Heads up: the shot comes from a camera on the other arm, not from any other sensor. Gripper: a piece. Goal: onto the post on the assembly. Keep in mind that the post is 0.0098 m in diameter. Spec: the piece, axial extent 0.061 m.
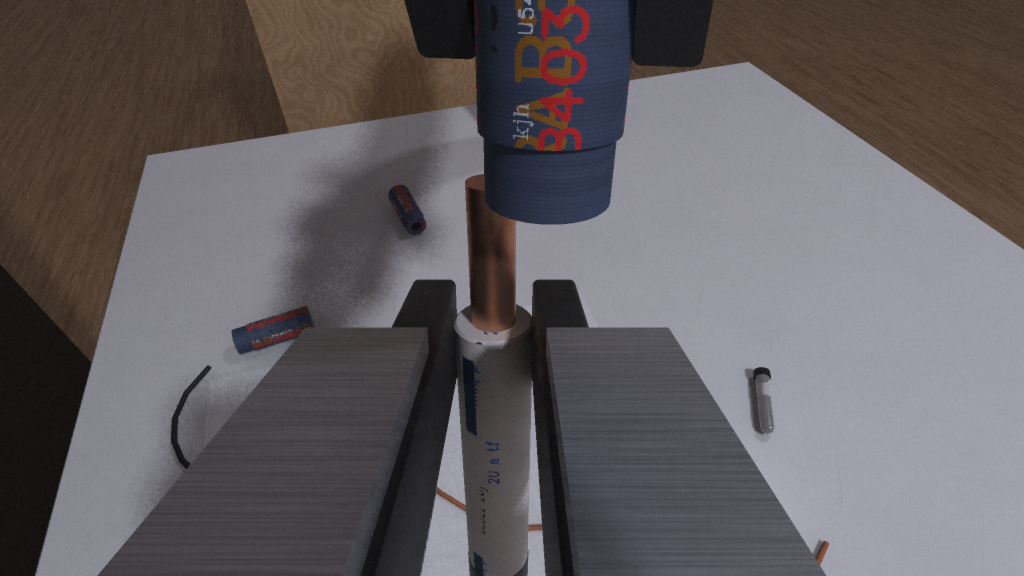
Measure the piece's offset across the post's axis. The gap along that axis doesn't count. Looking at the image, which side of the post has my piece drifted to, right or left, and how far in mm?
Right, 10 mm
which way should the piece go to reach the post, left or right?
left
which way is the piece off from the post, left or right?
right
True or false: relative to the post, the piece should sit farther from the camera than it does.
True
